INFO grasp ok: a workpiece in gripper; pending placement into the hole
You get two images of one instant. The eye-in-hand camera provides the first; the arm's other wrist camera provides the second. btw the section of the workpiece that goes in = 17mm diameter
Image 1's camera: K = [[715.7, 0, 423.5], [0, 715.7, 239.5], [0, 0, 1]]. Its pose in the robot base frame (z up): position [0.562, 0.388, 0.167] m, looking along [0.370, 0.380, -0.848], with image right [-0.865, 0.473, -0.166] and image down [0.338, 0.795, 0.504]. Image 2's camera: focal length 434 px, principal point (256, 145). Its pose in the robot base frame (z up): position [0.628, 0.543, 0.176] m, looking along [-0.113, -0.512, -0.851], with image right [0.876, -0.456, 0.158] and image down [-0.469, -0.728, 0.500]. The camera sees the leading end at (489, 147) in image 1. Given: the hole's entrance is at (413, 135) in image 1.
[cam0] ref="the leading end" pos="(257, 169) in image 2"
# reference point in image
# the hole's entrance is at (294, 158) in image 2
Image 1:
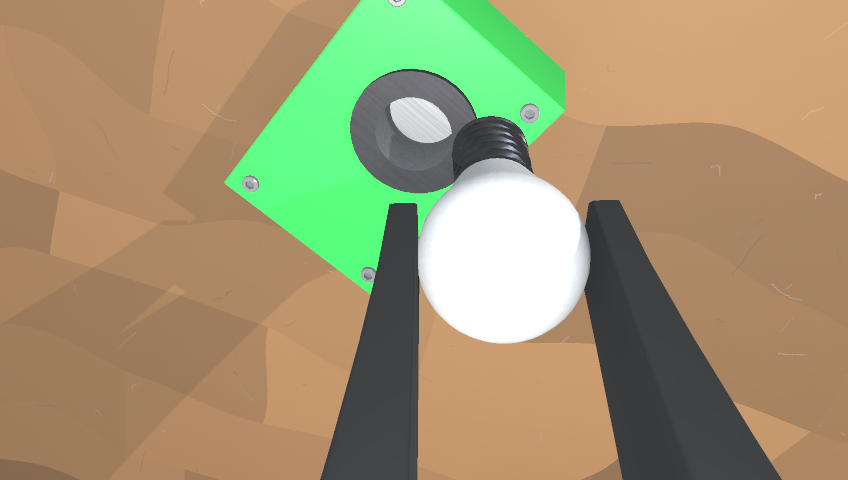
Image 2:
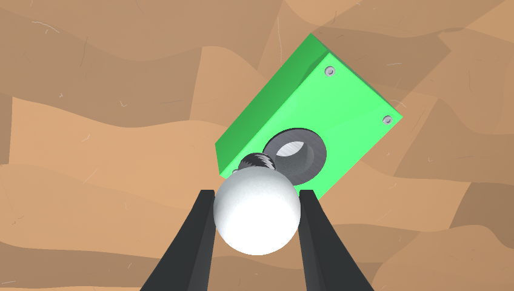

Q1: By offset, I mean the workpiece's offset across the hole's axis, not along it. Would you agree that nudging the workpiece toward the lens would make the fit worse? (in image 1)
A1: Yes

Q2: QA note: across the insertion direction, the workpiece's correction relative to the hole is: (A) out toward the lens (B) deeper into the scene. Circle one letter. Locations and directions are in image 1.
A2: B

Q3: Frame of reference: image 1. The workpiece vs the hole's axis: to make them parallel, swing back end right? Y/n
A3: no

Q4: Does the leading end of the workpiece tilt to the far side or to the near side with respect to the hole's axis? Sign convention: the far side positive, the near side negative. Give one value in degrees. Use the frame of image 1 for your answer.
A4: -7

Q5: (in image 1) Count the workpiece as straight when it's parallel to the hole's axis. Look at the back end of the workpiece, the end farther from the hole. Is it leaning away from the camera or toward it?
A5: Away
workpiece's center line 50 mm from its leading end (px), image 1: (508, 310)
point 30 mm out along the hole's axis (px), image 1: (386, 192)
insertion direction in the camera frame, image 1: [0.17, -0.50, 0.85]
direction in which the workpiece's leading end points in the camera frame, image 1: [0.00, -0.65, 0.76]
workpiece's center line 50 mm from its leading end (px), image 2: (257, 230)
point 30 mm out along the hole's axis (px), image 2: (312, 198)
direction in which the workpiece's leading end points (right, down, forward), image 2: [0.00, -0.35, 0.94]
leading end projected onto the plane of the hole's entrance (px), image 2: (255, 162)
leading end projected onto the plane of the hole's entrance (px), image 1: (491, 137)
